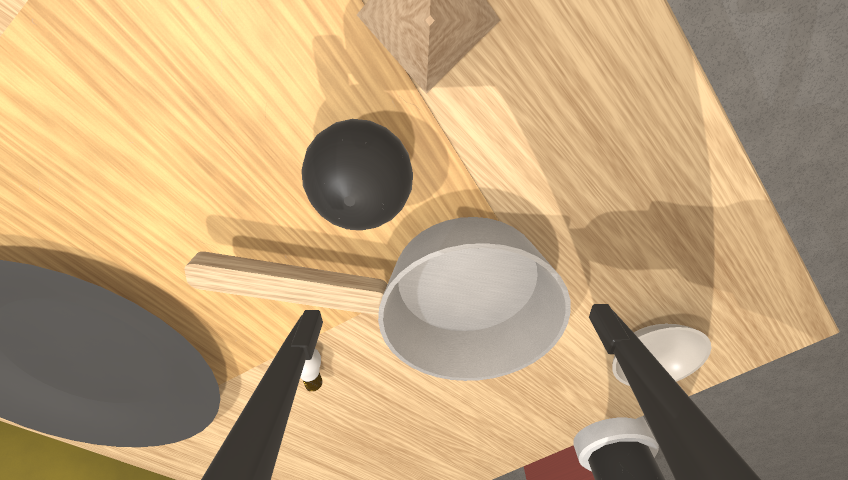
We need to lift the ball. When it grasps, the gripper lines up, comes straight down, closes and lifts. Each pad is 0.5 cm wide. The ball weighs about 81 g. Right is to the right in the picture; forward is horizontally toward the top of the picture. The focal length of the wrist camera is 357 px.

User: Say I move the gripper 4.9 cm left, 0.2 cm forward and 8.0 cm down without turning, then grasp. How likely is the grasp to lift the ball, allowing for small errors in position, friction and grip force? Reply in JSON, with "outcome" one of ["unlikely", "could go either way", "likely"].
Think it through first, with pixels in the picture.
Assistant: Open fingertips: [271, 214] and [455, 210]
Their height above the table: 4.3 cm
Way in: clear.
The fingers overlap it by 1.6 cm from their tips.
They meet a corner or a slope.
That's too steep for friction to hold.
Answer: {"outcome": "unlikely"}

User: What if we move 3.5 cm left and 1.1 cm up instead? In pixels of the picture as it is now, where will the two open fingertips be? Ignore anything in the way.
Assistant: [223, 337] and [508, 331]

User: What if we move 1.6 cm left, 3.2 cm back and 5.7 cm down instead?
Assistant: [326, 284] and [511, 280]
